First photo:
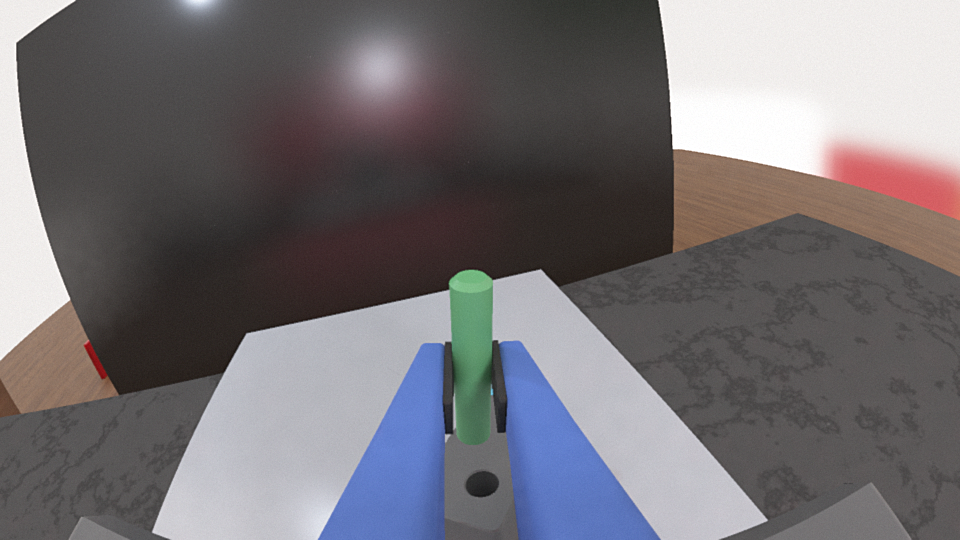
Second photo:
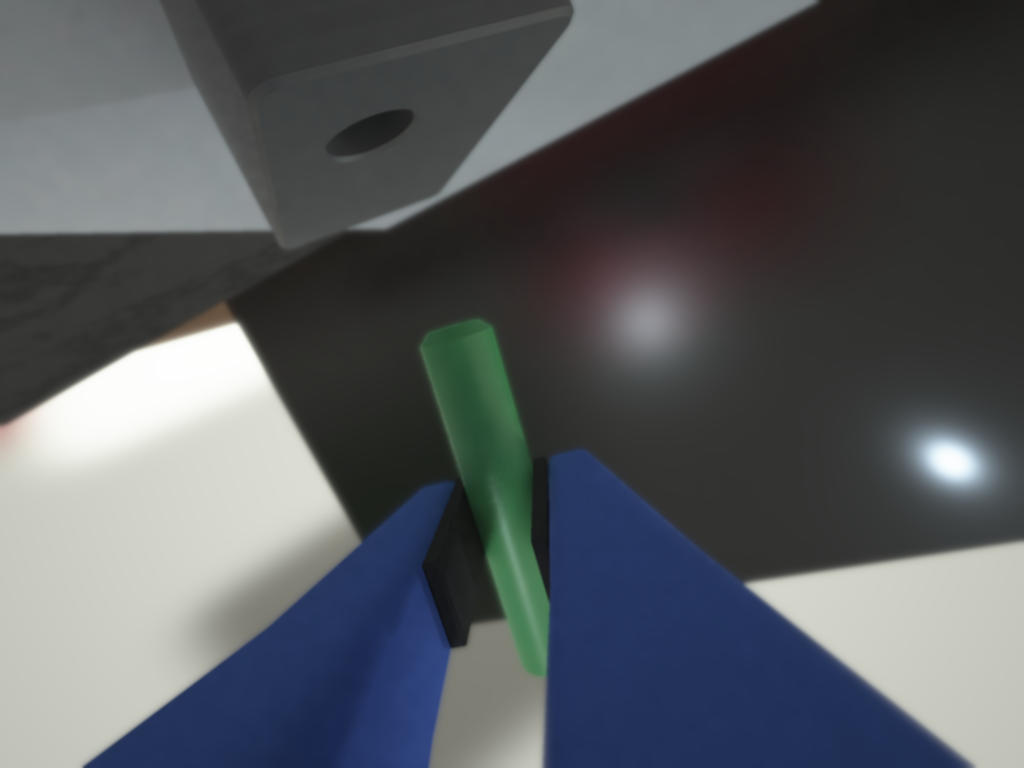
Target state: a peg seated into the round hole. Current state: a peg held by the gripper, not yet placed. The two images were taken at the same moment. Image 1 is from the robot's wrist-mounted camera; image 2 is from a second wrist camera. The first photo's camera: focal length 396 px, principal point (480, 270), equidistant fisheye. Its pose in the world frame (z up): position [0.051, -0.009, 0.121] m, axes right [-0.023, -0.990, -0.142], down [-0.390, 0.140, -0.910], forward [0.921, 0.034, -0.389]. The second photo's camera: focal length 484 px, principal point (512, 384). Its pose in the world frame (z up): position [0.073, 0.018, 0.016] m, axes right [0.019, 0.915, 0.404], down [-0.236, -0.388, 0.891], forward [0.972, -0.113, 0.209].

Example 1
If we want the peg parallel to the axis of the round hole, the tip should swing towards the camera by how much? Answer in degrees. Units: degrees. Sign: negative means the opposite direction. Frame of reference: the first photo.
+3

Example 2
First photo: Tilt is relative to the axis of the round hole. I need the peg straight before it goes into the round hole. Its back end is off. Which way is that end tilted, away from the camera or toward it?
Toward the camera.

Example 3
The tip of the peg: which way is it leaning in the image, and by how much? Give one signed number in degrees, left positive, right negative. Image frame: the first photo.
8°

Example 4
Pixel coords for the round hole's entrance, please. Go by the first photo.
(481, 483)

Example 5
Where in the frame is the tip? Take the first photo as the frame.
(473, 435)

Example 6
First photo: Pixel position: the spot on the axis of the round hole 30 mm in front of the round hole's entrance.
(469, 433)

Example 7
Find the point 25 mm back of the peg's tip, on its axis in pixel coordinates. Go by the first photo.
(472, 382)

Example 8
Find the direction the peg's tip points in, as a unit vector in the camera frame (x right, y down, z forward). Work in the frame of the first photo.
[0.00, 0.91, 0.42]

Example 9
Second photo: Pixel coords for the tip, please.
(452, 325)

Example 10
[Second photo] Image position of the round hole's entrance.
(372, 137)

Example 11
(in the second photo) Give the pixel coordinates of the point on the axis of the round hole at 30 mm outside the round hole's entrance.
(463, 333)

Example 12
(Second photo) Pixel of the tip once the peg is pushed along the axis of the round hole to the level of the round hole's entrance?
(366, 141)

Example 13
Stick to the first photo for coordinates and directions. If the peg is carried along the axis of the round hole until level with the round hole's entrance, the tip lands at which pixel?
(484, 482)

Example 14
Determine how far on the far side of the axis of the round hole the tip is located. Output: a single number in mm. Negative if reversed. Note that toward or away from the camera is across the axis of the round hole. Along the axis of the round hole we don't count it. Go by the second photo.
+0.3
